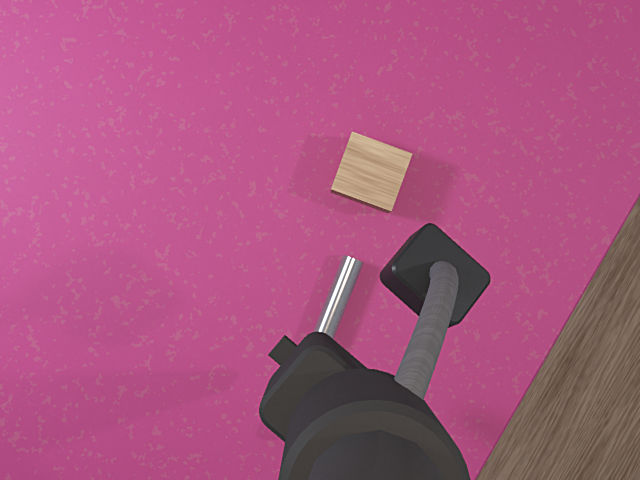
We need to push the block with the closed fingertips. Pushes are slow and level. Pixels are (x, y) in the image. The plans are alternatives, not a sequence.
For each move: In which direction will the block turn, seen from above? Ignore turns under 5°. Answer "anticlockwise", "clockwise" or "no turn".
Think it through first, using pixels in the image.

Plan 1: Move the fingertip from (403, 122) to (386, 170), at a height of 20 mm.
Center of mass: (370, 173)
Looking along the push, its line passes 10 mm left of the center of mass.
Pushing on the left turns it clockwise.
Answer: clockwise

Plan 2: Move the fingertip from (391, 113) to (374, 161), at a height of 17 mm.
Center of mass: (370, 173)
The line of the push goes through the center of mass.
That leaves almost no lever to turn it.
Answer: no turn
